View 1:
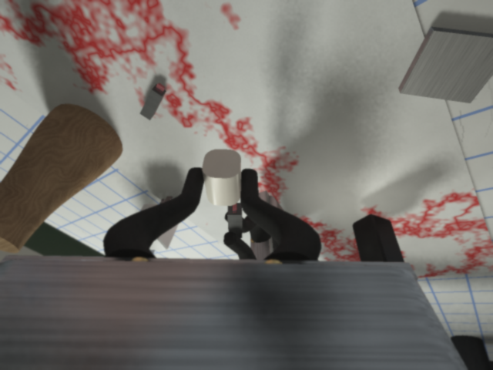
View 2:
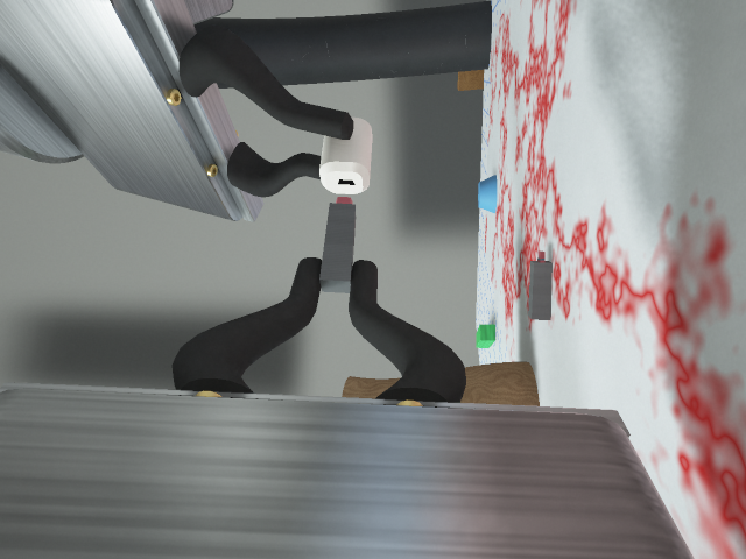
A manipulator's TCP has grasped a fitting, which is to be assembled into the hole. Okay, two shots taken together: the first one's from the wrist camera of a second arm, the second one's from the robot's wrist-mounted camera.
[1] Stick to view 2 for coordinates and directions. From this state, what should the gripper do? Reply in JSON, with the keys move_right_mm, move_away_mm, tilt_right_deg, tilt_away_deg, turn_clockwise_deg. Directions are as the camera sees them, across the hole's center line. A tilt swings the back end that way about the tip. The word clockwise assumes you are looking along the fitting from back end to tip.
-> {"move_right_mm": 0.1, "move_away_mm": 4.1, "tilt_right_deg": 0, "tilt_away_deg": 0, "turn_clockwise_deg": -3}
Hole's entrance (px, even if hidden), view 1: [225, 192]
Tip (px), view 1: [234, 203]
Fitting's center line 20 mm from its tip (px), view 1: [235, 223]
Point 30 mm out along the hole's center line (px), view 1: [228, 224]
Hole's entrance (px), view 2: [346, 182]
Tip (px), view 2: [344, 198]
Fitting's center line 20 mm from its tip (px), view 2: [338, 254]
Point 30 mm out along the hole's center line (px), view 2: [338, 261]
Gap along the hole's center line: 9.9 mm
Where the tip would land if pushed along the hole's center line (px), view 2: [346, 174]
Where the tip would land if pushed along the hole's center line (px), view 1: [234, 192]
